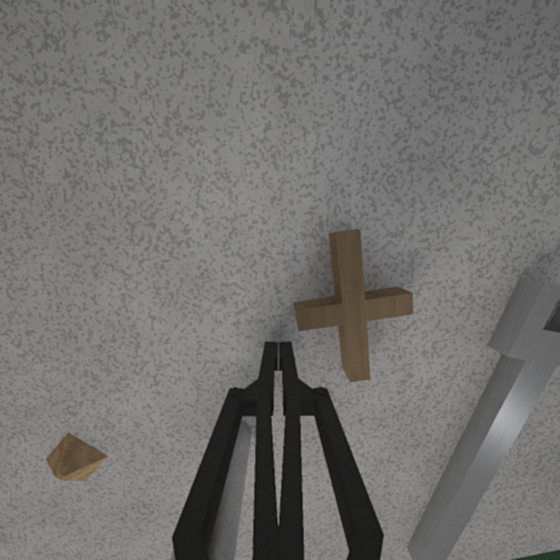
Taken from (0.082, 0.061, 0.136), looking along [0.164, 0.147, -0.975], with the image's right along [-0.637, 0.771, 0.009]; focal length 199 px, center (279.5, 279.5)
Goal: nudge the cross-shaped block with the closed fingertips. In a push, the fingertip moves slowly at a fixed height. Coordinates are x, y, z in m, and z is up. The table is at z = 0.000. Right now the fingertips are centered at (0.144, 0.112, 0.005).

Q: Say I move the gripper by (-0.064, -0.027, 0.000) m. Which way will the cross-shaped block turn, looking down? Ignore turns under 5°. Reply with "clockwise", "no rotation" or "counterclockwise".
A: clockwise
